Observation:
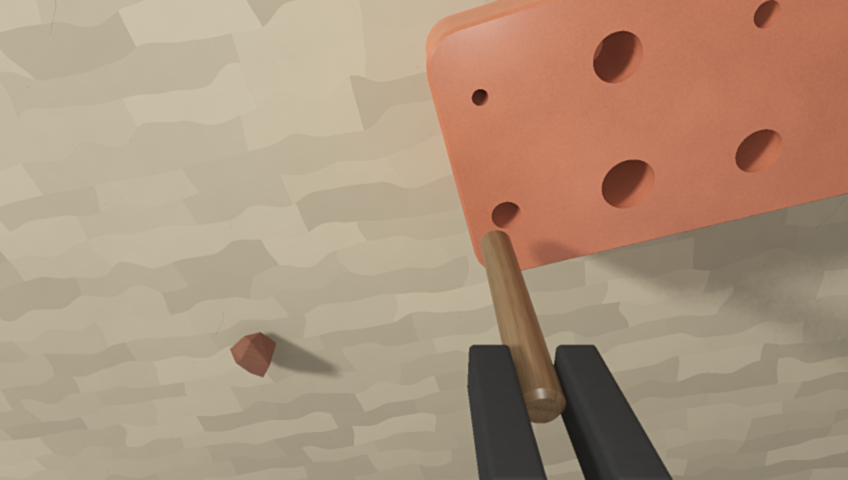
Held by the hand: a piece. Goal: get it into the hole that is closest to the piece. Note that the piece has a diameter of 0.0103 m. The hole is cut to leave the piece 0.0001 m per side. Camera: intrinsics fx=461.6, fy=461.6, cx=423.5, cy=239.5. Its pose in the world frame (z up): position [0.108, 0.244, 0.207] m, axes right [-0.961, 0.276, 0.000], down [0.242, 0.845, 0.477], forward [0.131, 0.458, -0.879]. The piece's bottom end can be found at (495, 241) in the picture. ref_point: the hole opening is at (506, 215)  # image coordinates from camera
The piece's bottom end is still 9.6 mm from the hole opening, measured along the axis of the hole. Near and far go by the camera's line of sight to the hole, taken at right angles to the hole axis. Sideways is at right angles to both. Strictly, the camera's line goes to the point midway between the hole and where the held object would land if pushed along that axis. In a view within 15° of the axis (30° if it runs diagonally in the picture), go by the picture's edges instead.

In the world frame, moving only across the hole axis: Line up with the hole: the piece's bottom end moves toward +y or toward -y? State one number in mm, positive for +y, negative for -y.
-3.7

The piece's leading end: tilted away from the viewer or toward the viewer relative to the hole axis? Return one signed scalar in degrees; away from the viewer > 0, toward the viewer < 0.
-1

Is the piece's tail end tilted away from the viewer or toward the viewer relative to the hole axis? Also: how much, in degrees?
away, 1°

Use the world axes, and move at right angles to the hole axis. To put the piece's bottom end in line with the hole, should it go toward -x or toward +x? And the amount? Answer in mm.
-x, 6.2 mm

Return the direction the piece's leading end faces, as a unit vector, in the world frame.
[0.00, -0.02, -1.00]

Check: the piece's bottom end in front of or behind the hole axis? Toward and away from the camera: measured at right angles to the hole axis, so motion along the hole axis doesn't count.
behind

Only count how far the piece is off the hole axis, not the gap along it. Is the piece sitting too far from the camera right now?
Yes

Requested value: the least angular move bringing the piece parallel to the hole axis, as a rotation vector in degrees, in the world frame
[1, 0, 0]

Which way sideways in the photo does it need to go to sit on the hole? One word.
right

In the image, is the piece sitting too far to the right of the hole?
No
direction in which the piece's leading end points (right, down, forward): [0.00, -0.49, 0.87]
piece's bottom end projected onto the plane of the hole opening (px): (491, 228)
